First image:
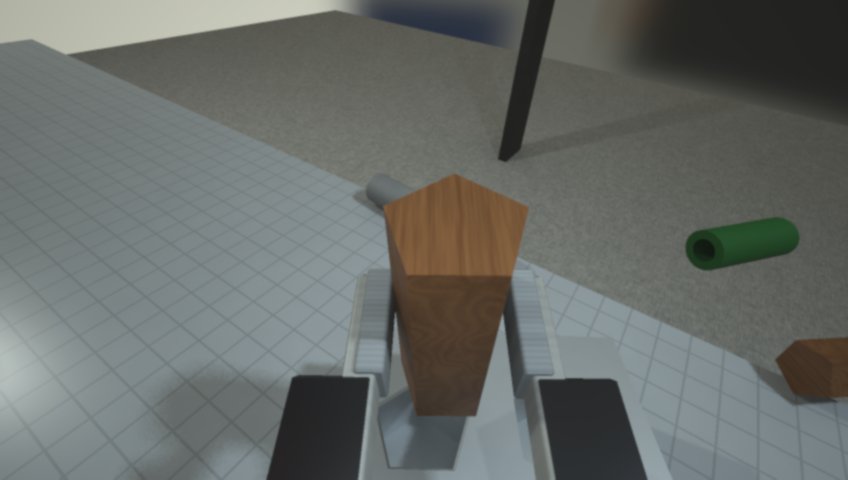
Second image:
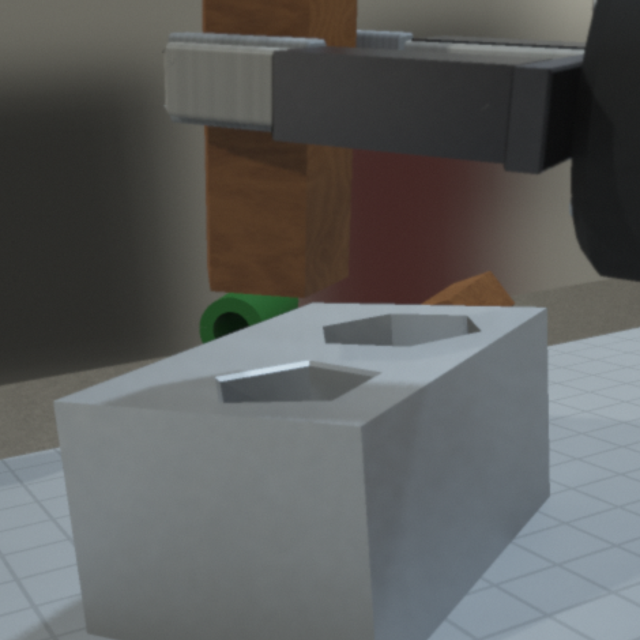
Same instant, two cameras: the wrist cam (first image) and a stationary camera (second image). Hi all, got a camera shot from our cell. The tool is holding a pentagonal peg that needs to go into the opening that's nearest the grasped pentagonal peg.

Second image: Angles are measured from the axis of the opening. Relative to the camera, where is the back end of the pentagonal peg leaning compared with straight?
Toward the camera

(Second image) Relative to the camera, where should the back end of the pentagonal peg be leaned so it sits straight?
Away from the camera

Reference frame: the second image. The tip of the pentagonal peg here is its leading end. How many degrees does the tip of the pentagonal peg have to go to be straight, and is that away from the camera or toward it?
7°, toward the camera

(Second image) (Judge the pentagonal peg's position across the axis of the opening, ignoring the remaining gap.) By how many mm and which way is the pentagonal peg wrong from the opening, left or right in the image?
2.5 mm left

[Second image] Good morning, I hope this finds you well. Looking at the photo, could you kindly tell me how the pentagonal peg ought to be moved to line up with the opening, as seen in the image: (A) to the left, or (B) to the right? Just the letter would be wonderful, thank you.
B

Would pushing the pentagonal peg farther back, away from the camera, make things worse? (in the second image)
Yes

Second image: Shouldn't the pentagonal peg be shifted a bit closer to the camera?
Yes

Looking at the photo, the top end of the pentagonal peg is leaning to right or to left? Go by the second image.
right

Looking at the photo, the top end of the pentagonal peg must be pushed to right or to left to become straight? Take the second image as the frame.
left
